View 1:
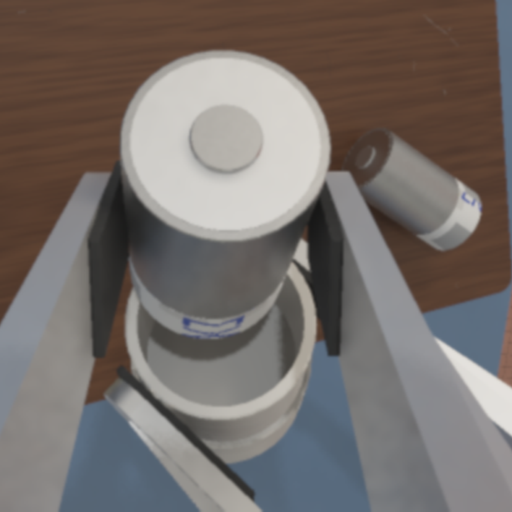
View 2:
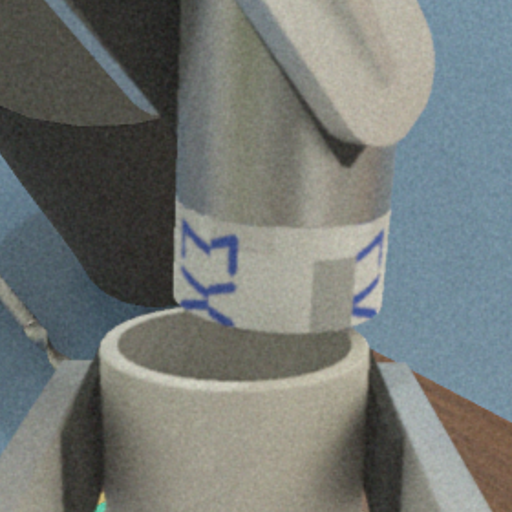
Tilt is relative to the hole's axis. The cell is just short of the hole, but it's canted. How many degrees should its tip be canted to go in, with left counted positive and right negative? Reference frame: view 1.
-4°

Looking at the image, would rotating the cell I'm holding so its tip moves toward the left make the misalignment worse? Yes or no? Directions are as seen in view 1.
Yes

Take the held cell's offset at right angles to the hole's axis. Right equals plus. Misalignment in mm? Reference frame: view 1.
-2.3 mm

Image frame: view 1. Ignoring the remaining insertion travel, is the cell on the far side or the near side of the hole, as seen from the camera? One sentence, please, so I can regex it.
It is on the far side.
